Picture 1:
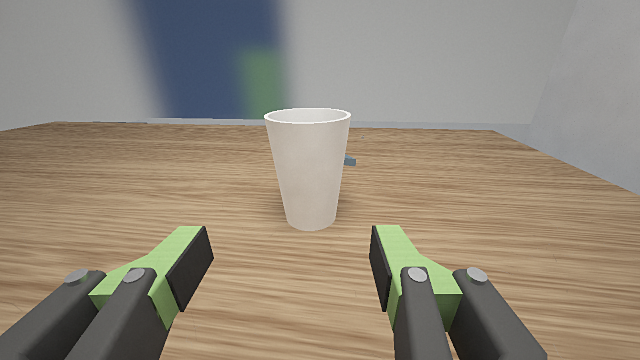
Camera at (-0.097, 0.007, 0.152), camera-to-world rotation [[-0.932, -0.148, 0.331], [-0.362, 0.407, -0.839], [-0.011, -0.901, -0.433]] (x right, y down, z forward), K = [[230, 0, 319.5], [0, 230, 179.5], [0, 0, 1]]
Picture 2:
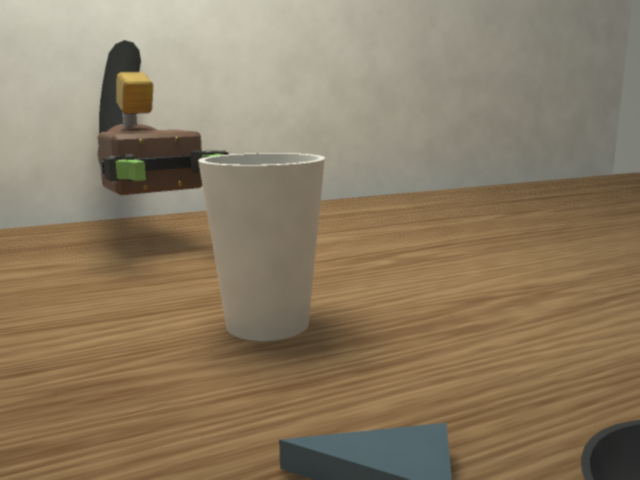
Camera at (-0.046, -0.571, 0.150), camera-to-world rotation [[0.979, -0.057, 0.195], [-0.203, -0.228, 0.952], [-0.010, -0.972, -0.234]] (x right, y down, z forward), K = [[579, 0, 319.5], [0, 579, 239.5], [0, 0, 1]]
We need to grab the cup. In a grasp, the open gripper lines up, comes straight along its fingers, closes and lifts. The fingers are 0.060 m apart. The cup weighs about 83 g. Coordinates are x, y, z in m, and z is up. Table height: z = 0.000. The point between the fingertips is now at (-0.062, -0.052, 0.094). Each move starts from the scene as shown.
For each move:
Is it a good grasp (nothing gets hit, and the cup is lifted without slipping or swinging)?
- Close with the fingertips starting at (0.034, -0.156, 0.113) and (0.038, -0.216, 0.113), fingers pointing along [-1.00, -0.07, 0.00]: No.
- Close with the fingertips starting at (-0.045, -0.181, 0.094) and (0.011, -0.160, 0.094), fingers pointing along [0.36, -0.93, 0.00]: No.
